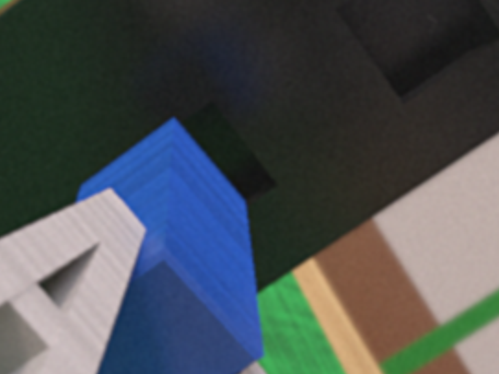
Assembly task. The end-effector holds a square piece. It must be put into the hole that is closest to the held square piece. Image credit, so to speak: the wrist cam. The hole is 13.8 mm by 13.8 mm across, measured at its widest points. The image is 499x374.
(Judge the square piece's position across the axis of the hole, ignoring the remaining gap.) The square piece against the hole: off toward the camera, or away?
toward the camera
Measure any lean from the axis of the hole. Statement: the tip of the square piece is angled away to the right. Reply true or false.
false
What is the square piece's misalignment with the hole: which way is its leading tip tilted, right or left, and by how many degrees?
Left, 5 degrees
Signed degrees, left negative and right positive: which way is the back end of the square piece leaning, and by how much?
+5°
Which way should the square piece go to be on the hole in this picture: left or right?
right
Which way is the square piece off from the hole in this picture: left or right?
left
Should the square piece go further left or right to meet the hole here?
right
